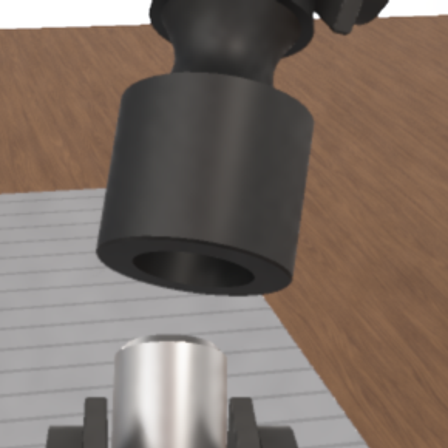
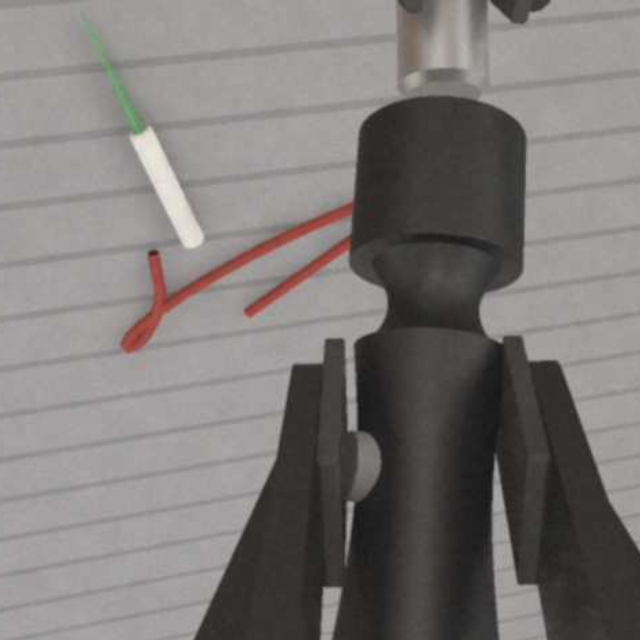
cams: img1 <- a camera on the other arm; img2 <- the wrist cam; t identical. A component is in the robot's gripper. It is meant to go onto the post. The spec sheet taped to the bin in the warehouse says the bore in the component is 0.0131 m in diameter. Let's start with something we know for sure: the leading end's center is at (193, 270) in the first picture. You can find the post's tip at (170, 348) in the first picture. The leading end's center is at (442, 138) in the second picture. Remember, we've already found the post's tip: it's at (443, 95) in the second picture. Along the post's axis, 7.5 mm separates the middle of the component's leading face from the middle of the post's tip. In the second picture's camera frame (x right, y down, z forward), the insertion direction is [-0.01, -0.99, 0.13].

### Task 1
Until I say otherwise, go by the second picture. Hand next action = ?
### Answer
Swing the component's tail end 4 deg to the right and 9 deg away from the viewer, pivoting on its leading end. Shift the component 5 mm away from the viewer. Then slide it straight on.
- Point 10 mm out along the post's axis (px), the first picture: (173, 262)
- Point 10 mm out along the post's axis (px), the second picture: (445, 168)
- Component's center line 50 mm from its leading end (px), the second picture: (421, 540)
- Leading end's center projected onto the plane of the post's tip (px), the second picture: (440, 81)
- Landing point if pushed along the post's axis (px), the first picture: (191, 337)
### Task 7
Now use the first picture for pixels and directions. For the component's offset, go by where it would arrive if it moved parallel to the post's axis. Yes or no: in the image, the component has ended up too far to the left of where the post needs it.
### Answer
No
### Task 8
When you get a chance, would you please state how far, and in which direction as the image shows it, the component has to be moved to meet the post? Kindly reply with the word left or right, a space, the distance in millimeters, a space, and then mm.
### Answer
left 2 mm
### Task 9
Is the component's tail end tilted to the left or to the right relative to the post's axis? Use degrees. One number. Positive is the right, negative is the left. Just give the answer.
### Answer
7
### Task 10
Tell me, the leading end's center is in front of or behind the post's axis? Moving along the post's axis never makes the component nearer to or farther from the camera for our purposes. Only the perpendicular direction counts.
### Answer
In front
